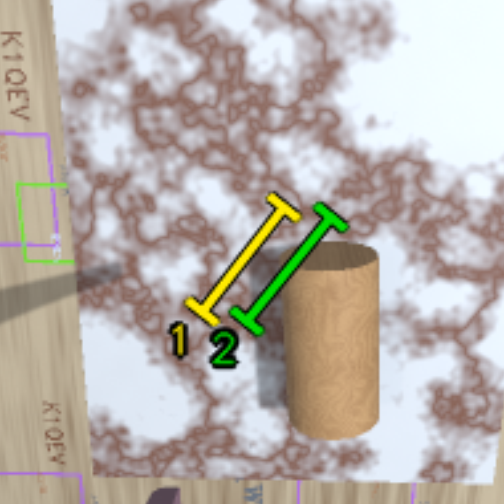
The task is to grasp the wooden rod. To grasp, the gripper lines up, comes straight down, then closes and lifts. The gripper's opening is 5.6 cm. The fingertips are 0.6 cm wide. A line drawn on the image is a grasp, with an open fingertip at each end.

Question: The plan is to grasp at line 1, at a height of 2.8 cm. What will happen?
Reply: The fingers miss it, and close on air.
